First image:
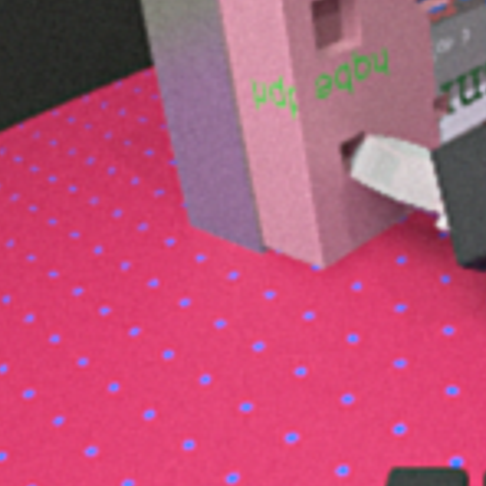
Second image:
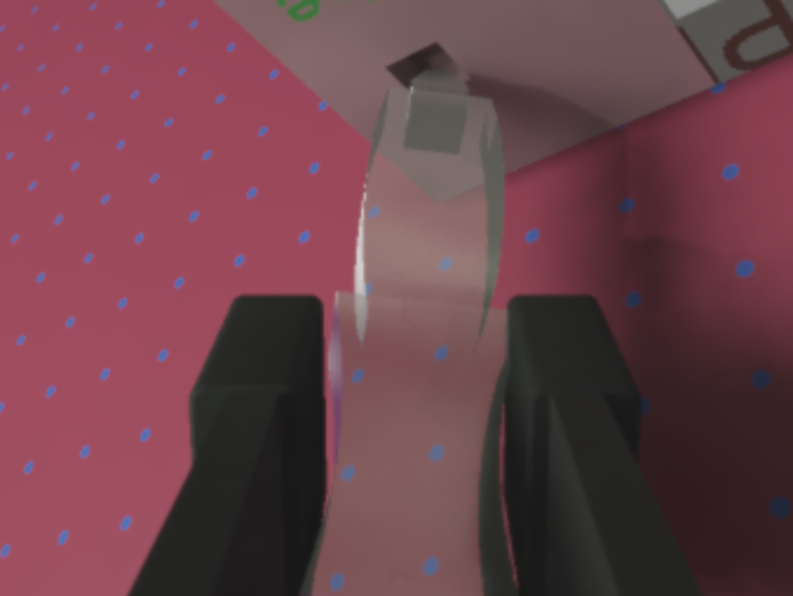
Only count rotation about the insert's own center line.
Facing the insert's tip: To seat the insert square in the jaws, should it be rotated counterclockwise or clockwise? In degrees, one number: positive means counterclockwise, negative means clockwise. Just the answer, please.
-7
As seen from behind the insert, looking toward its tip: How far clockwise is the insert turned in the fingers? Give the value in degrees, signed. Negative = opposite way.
7
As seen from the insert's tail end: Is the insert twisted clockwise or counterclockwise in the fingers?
clockwise
